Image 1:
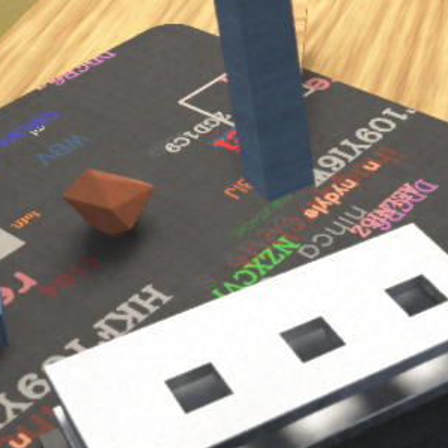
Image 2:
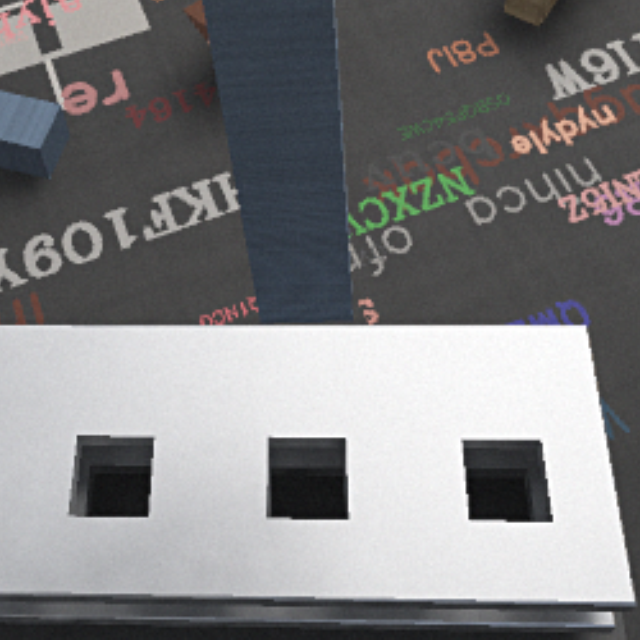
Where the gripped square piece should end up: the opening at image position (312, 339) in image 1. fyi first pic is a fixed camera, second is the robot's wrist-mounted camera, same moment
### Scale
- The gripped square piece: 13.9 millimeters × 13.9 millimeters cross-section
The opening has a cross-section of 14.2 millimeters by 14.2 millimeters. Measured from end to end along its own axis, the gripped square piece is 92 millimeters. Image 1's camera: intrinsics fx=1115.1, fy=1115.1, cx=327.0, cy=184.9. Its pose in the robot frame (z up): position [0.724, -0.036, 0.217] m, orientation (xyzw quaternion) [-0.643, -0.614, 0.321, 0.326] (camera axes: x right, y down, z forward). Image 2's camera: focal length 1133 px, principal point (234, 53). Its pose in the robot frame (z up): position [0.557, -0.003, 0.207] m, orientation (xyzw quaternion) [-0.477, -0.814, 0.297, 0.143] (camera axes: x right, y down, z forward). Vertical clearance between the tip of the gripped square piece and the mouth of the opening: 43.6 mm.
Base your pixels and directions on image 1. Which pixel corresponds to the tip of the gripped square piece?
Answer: (279, 181)
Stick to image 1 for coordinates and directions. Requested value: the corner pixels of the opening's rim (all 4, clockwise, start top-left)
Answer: (277, 333), (321, 315), (348, 344), (303, 364)
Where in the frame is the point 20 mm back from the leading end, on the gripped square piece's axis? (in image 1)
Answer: (269, 115)
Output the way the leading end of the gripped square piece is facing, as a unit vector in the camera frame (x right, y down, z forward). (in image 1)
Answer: [0.10, 0.83, 0.55]
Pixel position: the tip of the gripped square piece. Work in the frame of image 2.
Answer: (306, 282)
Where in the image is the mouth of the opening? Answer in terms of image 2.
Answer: (307, 477)
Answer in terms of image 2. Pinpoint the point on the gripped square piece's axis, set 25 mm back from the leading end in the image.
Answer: (294, 186)
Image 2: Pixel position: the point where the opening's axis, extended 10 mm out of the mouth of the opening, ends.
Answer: (307, 458)
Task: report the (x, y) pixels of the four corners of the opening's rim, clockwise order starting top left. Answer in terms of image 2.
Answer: (267, 437), (346, 437), (349, 519), (266, 518)
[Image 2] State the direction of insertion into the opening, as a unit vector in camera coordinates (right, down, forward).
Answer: [0.05, 0.62, 0.78]
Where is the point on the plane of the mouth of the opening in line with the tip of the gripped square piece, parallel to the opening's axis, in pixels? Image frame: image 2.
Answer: (306, 391)
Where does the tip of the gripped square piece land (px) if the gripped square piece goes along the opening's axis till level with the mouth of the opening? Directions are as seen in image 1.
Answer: (285, 306)
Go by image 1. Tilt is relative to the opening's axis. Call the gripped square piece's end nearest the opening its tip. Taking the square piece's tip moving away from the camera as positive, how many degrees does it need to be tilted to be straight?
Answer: 2.2°
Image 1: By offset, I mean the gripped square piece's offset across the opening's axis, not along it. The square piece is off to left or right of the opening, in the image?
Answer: Left
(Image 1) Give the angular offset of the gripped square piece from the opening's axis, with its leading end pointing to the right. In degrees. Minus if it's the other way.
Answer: 5.0
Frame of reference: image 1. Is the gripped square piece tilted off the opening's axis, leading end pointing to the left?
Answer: no
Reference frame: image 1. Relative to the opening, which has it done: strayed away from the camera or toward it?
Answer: away
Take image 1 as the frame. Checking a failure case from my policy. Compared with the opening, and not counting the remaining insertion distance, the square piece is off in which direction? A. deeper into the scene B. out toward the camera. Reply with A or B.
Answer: A
